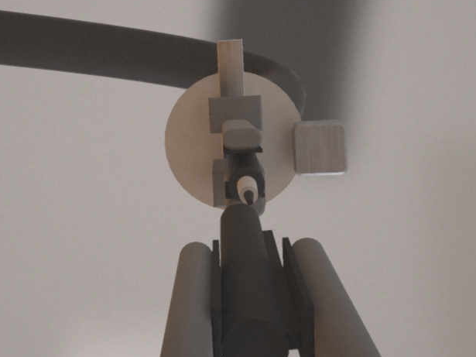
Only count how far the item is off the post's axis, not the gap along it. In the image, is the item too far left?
Yes
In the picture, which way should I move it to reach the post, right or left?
right
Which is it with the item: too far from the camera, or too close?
Too far from the camera, 1.5 mm.
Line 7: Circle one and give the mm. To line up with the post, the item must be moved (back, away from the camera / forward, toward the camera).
Forward, toward the camera, 1.5 mm
